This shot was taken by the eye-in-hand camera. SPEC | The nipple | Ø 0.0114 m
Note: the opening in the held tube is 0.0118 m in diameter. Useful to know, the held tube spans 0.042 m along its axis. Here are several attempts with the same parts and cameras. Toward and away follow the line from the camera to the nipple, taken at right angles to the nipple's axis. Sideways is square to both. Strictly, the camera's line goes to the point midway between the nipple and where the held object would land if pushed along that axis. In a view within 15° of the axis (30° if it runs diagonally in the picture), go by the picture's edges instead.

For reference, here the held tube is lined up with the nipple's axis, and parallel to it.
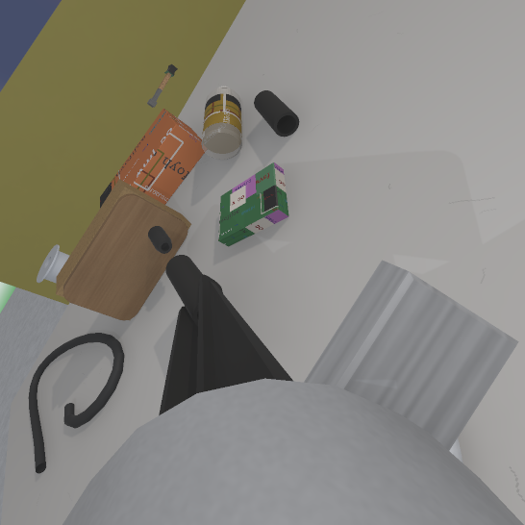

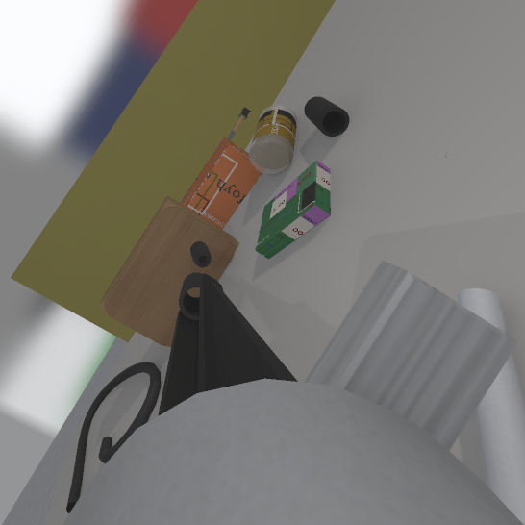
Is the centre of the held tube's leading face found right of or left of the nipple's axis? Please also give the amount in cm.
left, 0.8 cm
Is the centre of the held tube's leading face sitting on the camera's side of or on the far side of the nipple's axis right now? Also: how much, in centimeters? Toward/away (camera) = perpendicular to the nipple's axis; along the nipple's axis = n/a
far side, 1.1 cm
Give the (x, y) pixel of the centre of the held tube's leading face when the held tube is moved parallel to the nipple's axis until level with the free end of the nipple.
(195, 282)

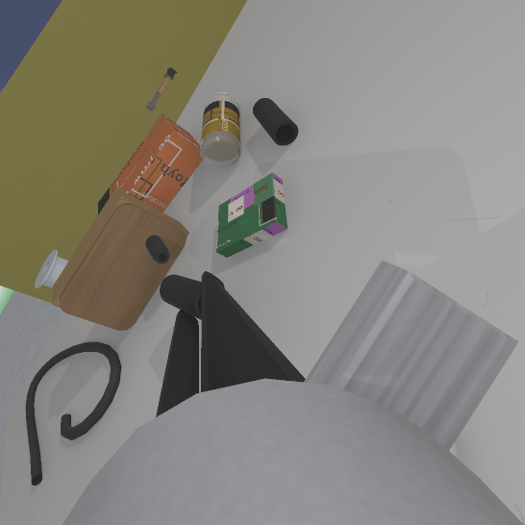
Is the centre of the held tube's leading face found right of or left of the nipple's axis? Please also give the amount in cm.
left, 0.4 cm
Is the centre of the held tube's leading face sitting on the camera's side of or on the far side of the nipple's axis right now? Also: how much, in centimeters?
far side, 0.5 cm
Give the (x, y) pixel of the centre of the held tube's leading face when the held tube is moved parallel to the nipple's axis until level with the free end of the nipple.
(160, 267)

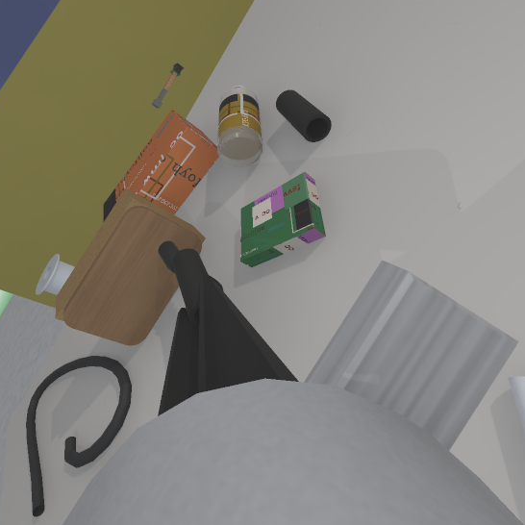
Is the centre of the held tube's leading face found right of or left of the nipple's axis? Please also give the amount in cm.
right, 0.5 cm
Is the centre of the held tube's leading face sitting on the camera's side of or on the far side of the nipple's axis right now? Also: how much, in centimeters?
camera's side, 0.1 cm
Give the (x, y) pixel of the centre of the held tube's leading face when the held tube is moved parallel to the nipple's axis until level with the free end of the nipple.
(185, 259)

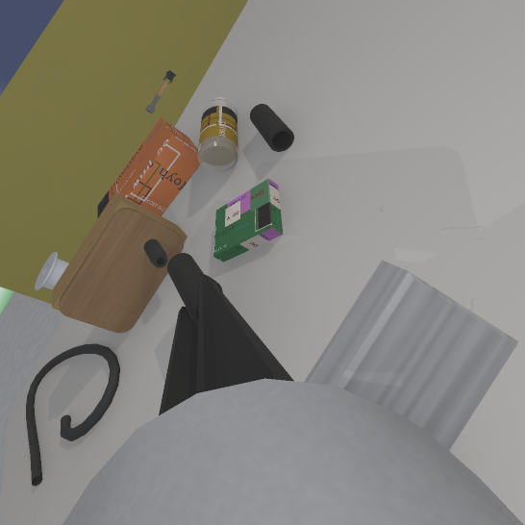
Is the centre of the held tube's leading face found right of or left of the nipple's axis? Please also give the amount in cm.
right, 0.8 cm
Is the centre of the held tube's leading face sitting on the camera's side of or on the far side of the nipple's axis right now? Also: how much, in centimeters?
camera's side, 0.7 cm
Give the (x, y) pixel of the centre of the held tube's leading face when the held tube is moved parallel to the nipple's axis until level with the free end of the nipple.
(166, 245)

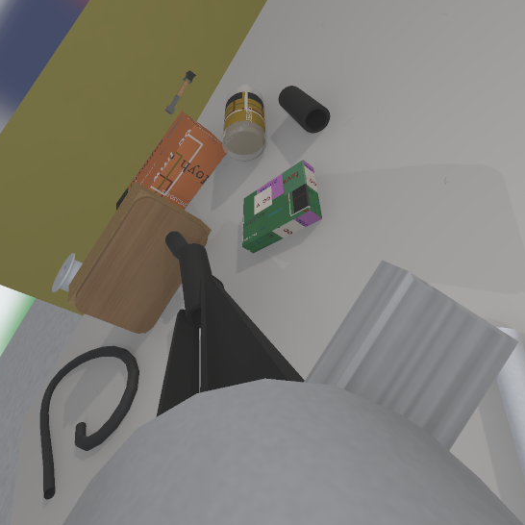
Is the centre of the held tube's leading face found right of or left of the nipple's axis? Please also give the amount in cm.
right, 0.2 cm
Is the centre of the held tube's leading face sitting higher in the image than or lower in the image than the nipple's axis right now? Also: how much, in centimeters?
higher, 0.3 cm
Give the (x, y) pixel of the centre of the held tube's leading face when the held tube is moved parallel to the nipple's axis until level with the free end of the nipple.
(187, 247)
